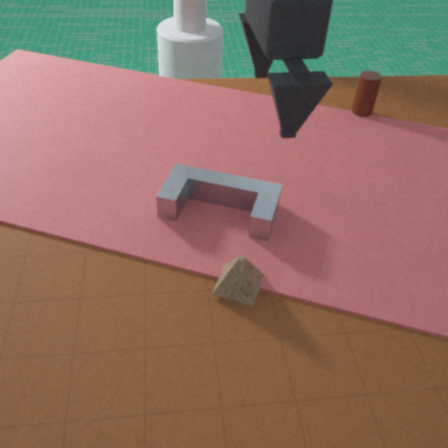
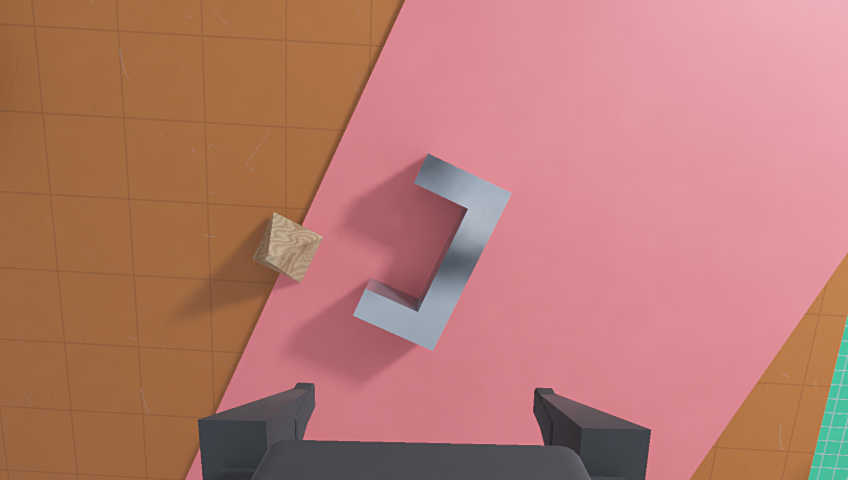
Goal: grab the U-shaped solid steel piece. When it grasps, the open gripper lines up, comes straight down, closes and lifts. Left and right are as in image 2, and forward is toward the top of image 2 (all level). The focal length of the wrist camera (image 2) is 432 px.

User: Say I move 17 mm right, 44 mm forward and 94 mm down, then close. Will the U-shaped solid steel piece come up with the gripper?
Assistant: Yes.

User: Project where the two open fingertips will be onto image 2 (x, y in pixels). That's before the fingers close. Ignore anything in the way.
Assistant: [385, 233] and [526, 236]

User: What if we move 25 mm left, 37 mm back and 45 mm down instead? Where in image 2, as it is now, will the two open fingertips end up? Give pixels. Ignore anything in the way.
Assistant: [291, 416] and [455, 420]

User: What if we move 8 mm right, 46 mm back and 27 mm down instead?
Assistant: [353, 457] and [531, 461]

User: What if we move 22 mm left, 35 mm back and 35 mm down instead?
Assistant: [289, 424] and [462, 427]

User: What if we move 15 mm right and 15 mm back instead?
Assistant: [357, 432] and [571, 437]

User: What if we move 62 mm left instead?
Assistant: [145, 394] and [362, 399]

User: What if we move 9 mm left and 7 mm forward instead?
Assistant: [289, 376] and [509, 381]

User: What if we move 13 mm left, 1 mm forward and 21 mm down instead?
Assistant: [297, 364] and [489, 368]

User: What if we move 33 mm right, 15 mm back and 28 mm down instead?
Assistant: [410, 392] and [593, 396]
